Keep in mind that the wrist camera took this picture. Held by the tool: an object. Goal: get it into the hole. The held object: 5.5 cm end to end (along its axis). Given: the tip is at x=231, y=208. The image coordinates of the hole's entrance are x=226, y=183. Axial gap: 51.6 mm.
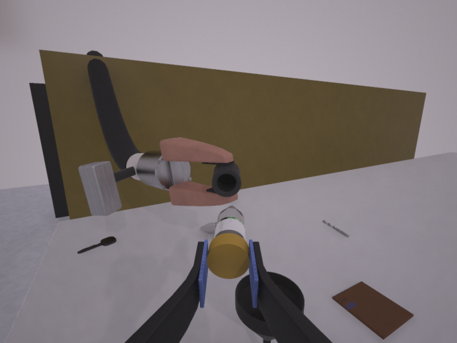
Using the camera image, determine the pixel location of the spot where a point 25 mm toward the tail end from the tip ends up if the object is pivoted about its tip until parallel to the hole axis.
x=232, y=228
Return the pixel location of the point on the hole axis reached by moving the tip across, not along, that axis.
x=225, y=211
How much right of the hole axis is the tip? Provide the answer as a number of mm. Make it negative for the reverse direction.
4
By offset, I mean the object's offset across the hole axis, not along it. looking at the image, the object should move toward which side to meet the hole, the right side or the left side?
the left side
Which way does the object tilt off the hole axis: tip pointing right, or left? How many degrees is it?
3° right
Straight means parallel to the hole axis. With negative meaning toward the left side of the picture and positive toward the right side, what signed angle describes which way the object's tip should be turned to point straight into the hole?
-3°
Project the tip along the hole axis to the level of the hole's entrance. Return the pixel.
x=231, y=181
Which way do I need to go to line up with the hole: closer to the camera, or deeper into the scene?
Deeper into the scene.
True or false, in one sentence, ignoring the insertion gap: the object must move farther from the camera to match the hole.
True, it must move farther from the camera.
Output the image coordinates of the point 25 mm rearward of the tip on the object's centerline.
x=230, y=227
